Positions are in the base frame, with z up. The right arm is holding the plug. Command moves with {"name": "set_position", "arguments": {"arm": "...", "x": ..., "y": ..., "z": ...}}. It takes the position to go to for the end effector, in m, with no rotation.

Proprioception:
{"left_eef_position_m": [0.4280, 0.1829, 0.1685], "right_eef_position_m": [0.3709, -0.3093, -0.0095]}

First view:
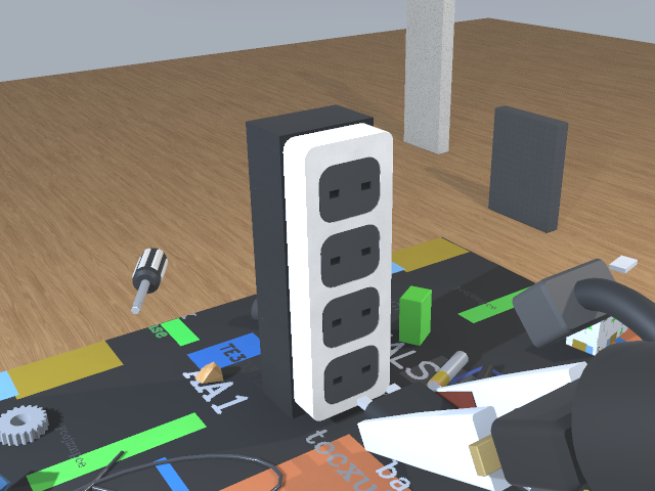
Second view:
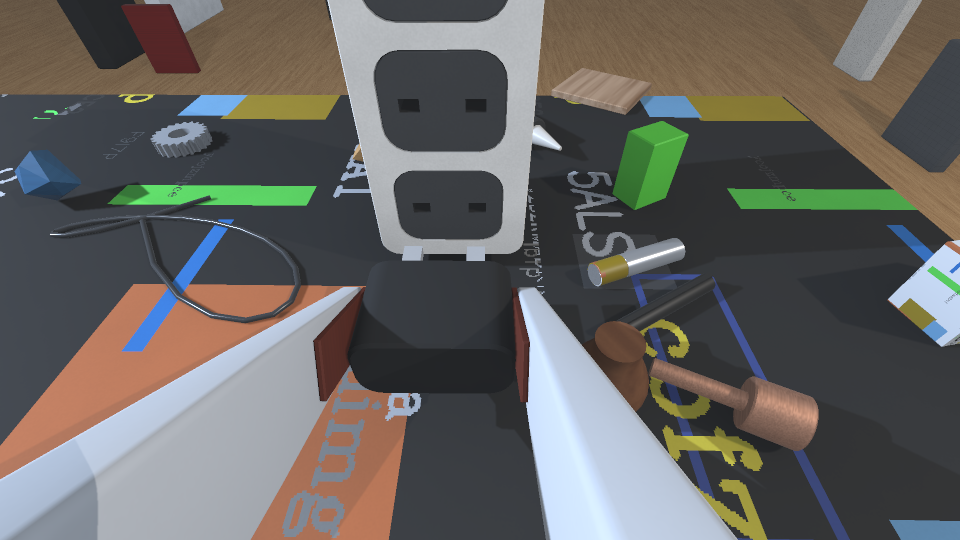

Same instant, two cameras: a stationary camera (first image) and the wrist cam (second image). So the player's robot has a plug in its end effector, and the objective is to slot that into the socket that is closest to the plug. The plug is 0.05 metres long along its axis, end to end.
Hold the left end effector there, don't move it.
{"name": "set_position", "arguments": {"arm": "left", "x": 0.4280, "y": 0.1829, "z": 0.1685}}
